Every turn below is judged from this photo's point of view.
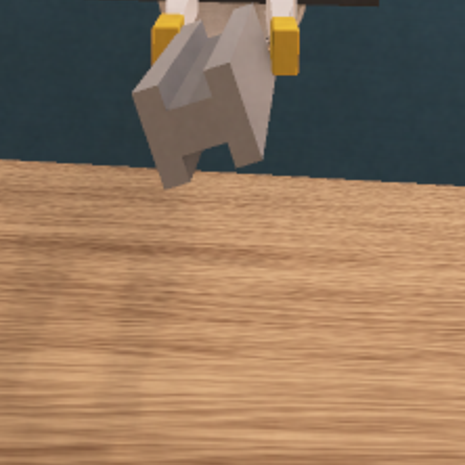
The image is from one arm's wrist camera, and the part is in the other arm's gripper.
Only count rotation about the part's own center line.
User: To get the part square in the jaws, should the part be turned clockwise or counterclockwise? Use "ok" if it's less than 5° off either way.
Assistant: Clockwise
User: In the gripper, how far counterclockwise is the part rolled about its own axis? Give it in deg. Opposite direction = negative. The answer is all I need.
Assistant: 20
